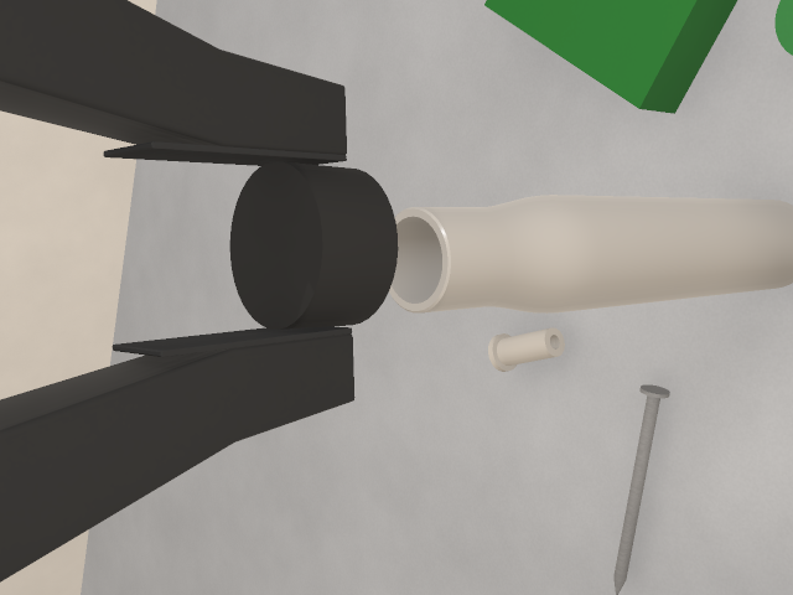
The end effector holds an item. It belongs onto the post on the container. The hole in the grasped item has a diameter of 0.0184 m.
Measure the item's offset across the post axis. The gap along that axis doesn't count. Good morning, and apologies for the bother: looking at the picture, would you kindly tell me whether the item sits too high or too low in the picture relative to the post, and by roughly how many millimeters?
Too high, by 2 mm

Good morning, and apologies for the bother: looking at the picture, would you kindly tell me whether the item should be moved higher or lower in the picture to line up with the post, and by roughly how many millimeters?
Lower, by 2 mm

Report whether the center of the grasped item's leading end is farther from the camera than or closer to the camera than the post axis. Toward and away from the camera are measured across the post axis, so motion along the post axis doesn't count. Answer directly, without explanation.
closer

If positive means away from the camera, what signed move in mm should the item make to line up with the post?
+8 mm

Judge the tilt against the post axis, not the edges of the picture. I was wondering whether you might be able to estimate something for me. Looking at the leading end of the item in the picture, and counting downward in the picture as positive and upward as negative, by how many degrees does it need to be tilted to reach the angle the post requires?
-2°
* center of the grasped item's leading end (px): (348, 247)
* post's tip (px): (412, 260)
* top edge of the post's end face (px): (410, 207)
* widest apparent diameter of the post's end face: 106 px
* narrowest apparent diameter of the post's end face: 69 px
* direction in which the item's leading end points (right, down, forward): [0.75, -0.02, 0.66]
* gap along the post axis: 18 mm
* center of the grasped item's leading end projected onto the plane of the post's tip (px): (445, 244)
